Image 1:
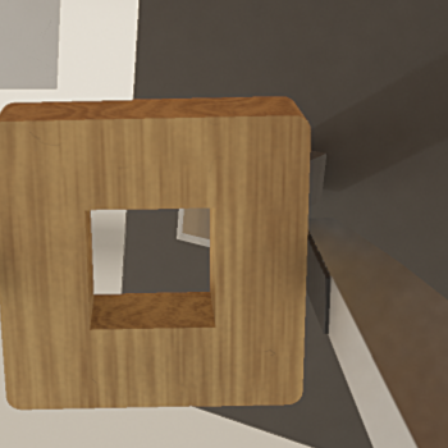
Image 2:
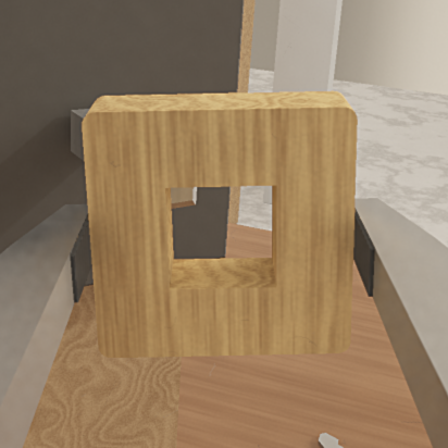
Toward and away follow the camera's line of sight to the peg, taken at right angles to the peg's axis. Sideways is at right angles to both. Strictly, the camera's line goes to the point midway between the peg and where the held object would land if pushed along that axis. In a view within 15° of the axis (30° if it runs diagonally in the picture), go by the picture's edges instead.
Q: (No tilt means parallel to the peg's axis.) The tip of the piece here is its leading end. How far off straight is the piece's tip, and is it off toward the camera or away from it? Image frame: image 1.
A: 26.4°, away from the camera

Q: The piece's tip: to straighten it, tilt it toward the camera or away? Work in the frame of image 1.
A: Toward, by 26.4°.

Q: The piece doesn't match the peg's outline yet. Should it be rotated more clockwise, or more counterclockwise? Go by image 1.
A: It should be rotated more clockwise.

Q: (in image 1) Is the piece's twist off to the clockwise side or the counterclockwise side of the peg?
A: counterclockwise

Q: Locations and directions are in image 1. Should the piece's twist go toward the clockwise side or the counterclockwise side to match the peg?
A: clockwise

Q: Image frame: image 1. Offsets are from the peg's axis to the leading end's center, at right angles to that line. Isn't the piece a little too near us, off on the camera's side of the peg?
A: No

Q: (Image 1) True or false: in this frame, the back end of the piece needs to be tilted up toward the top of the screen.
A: True

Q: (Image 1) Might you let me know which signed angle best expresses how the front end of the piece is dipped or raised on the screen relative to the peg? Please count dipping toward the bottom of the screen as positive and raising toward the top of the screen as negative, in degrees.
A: -18.4°
